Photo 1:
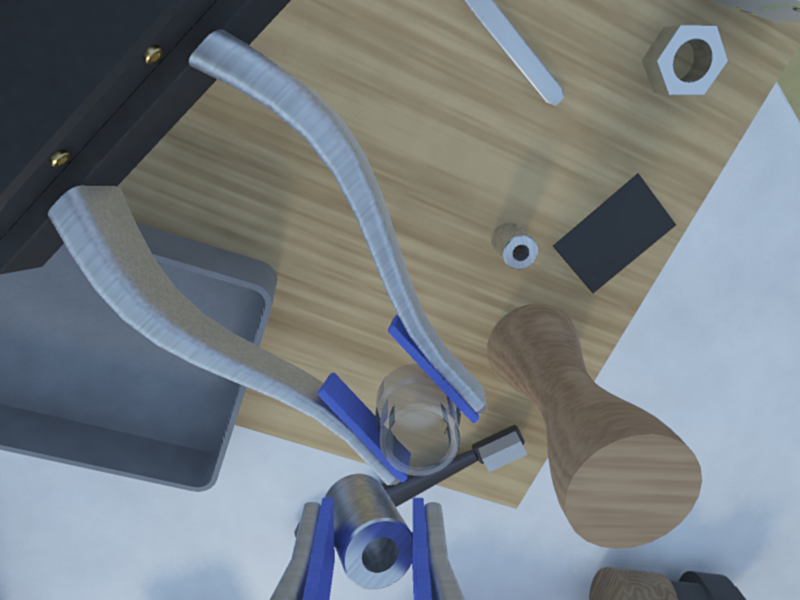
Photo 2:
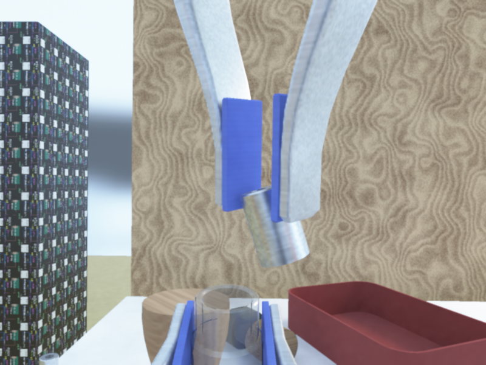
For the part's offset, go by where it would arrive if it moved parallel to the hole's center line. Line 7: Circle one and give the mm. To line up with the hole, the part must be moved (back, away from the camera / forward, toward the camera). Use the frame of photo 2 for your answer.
Back, away from the camera, 3.6 mm
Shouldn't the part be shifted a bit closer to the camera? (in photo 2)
No
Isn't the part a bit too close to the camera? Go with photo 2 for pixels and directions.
Yes
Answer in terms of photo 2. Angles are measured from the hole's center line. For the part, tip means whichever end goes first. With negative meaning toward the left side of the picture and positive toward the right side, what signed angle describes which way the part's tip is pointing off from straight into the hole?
+17°
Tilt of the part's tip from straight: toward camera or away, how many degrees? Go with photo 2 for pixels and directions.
Toward, 6°
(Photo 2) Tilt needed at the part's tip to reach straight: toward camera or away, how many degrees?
Away, 6°
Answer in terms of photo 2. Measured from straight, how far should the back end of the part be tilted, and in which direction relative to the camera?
6°, toward the camera
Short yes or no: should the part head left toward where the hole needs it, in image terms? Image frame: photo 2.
Yes
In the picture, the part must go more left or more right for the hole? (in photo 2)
More left
